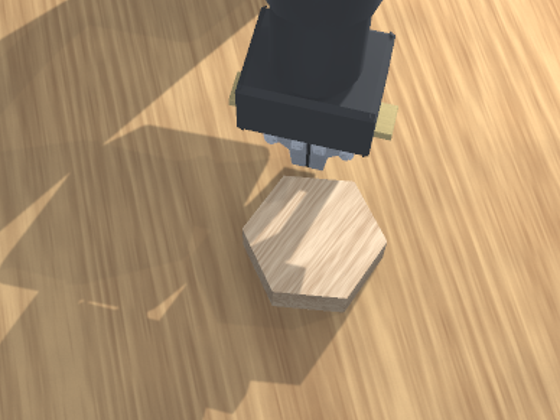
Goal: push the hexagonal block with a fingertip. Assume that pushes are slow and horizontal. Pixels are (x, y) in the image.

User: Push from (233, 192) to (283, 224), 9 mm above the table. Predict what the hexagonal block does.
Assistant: It slides along with almost no turn.
